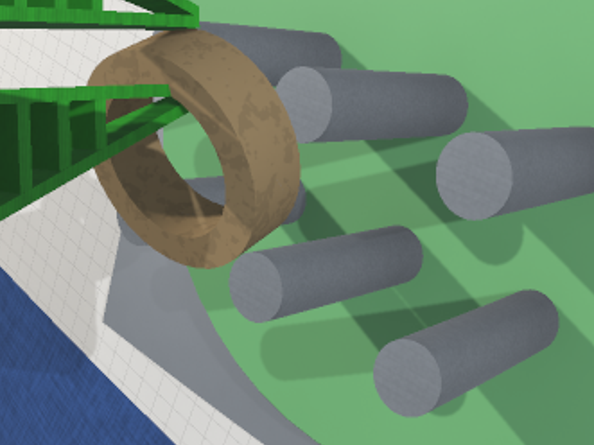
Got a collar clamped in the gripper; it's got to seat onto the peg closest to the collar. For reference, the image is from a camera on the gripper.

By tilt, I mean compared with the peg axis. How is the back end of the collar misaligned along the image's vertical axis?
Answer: Tilted down
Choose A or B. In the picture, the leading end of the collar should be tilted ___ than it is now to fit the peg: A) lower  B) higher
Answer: A
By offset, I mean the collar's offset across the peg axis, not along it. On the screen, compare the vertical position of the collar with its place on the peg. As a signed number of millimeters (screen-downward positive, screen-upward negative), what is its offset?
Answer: +4.9 mm
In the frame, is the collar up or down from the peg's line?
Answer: It's down from the line in the frame.
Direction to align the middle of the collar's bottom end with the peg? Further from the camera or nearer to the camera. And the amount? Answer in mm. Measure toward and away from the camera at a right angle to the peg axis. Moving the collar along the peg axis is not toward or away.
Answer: 11.8 mm further
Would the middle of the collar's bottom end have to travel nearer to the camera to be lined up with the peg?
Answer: no
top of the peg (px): (301, 105)
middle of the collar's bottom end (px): (209, 135)
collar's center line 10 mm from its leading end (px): (163, 162)
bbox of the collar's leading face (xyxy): [130, 27, 301, 236]
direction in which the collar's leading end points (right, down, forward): [0.69, -0.38, 0.61]
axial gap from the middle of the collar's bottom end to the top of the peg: 36.8 mm
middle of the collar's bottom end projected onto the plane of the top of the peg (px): (352, 130)
